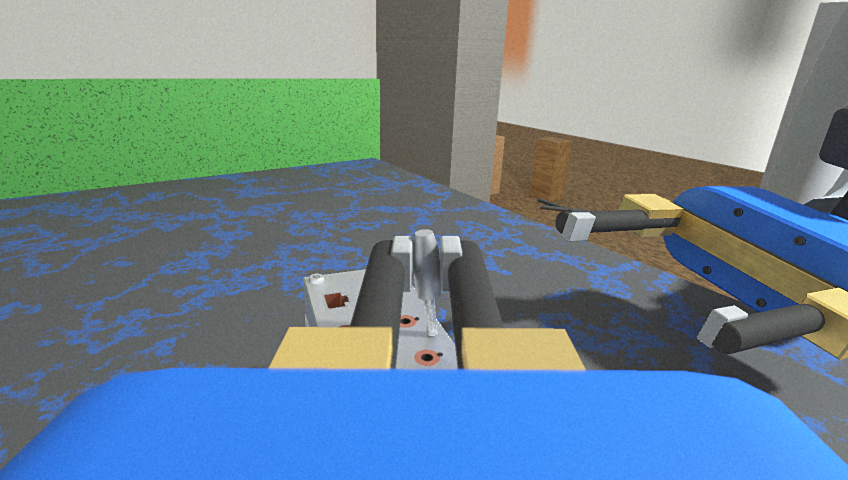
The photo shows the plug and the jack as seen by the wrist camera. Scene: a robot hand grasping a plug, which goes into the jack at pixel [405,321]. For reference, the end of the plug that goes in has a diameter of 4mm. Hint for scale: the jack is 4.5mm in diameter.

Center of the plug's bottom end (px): (432, 334)
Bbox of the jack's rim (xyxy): [399, 318, 410, 324]
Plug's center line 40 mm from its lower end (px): (424, 238)
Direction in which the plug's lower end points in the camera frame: [0.08, 0.92, 0.39]
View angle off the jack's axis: 57 degrees
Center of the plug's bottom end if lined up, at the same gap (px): (405, 320)
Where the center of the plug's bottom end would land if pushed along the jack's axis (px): (432, 334)

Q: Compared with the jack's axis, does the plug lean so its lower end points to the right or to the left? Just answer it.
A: Right

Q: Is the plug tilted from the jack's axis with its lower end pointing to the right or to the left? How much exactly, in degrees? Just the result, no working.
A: Right, 6 degrees

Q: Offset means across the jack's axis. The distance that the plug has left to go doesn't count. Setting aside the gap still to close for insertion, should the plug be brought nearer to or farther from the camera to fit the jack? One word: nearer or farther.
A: farther
